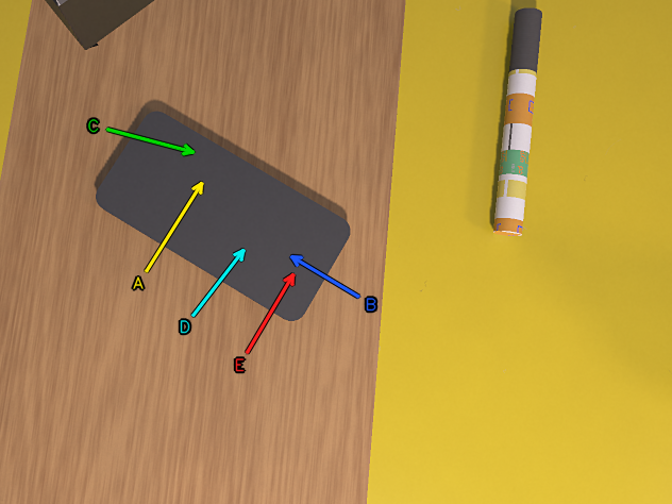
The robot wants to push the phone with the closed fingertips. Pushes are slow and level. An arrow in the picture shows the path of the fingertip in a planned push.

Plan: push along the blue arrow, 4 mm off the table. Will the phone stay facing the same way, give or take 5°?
Yes.
